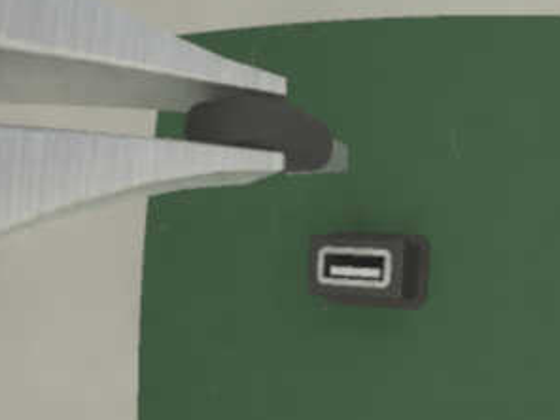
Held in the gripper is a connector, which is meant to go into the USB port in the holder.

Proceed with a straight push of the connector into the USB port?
No. Turn the connector 3.3 degrees clockwise, as seen from its tail end. Shift the connector 16.3 mm down in the image and 9.4 mm towards the camera. Then push it straight in.

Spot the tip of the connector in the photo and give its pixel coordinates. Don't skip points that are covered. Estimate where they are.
[317, 160]

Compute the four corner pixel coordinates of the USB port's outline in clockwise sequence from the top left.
[324, 252], [385, 255], [384, 281], [322, 278]

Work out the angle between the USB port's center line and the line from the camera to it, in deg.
19.0

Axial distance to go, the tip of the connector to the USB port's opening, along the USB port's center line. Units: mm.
10.5 mm

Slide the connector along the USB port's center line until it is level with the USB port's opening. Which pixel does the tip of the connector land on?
[337, 171]

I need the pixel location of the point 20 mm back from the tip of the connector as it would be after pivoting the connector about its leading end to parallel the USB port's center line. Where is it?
[268, 135]

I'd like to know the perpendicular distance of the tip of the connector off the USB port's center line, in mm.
18.8
